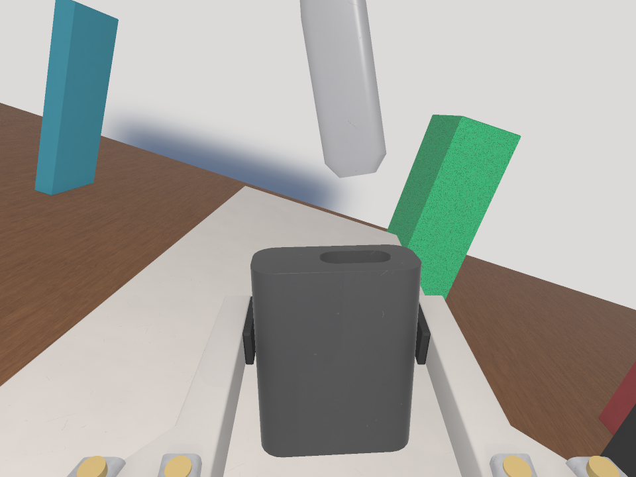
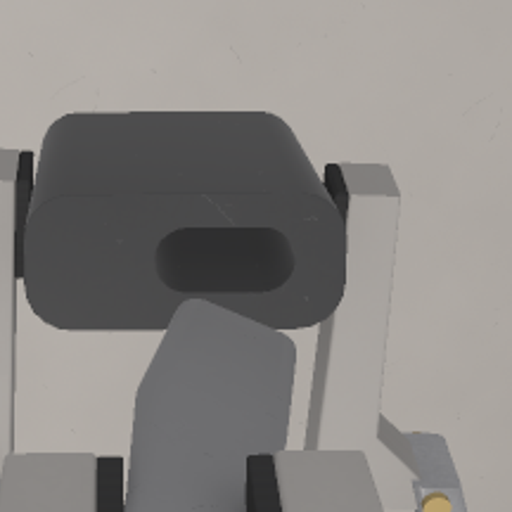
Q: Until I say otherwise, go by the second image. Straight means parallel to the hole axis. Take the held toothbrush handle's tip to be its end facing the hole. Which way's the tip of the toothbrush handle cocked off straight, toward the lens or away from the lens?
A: Away

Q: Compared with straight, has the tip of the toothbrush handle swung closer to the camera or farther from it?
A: farther

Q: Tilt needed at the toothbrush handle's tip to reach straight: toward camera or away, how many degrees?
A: Toward, 8°

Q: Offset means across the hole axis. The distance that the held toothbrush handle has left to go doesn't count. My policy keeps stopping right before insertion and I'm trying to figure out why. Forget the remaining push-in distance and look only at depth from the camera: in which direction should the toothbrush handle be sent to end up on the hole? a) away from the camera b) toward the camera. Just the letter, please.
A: b

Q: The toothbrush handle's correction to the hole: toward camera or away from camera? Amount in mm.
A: Toward camera, 1.8 mm.

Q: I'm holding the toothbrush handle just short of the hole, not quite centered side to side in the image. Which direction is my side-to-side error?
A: Leftward.

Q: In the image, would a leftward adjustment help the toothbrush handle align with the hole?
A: No

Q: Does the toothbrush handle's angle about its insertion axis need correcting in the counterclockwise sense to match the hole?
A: Yes.

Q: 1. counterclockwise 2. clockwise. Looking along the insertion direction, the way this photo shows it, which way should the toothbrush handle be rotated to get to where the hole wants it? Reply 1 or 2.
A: 1

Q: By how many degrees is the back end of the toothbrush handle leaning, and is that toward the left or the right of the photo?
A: 7°, toward the left.
